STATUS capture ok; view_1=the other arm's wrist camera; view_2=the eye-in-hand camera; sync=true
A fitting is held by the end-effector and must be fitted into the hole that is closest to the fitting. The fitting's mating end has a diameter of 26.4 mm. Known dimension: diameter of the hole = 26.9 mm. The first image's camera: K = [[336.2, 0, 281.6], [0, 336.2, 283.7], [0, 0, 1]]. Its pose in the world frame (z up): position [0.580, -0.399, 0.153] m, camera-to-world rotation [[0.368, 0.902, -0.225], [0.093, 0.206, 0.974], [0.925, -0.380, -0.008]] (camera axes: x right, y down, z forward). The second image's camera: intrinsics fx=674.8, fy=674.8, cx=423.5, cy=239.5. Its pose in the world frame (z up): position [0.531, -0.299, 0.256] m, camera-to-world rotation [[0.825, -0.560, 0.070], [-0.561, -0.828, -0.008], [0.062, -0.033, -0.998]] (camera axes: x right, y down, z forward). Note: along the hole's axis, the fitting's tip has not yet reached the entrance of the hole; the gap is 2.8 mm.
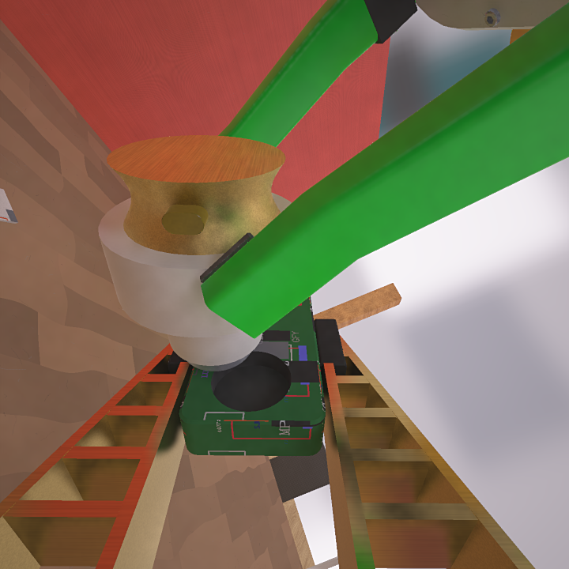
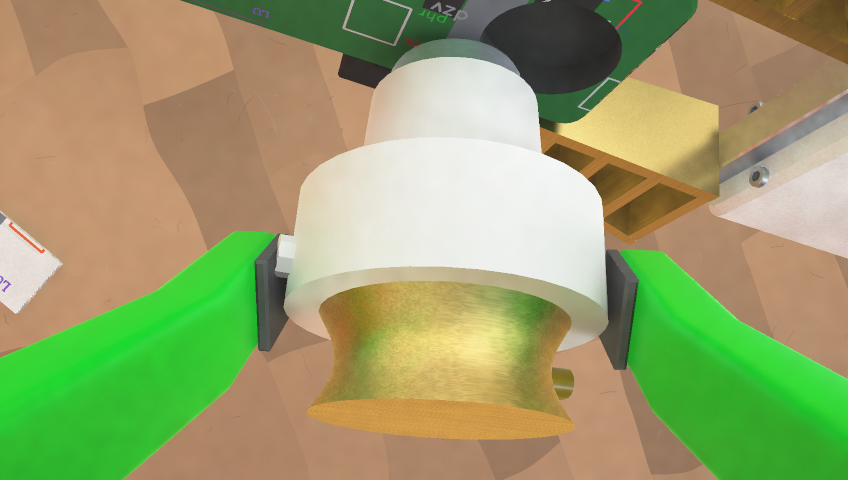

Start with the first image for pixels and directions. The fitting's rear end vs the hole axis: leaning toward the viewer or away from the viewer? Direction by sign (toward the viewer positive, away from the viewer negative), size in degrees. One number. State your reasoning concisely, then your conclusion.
If it were straight, the fitting would be seen about 50° from end-on
It's seen about 45° from end-on
Its rear end leans 50 - 45 = 5° toward the viewer, so its tip points away from the viewer
So: 5
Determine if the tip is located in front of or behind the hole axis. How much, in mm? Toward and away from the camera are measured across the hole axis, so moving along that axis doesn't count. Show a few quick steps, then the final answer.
The first image: tip at (218, 344), hole at (251, 378)
The second image: tip at (455, 79), hole at (548, 52)
Let g be the gap along the axis, d the offset away from the first image's camera, and s the offset to the right in the first image
s ≈ -10.6 mm
In the first image it looks 12.9 mm out along the axis: 0.69 g + 0.72 d + 0.05 s = 12.9
In the second image it looks -18.0 mm across the axis (right is positive): -0.97 d + 0.25 s = -18.0
Solving: g = 3.0 mm, d = 15.8 mm
So: 15.8 mm behind
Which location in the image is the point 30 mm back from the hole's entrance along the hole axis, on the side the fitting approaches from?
(247, 304)
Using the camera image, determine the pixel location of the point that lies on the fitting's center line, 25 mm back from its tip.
(213, 289)
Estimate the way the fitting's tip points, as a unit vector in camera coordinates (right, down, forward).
[-0.04, 0.81, 0.58]
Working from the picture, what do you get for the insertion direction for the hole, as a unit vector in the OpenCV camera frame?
[-0.01, 0.86, 0.51]
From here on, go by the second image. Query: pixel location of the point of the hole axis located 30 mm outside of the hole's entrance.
(535, 192)
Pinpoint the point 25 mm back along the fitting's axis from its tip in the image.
(450, 190)
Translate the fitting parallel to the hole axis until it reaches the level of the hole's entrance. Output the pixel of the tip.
(457, 68)
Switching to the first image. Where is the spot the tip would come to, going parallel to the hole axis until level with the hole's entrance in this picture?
(218, 350)
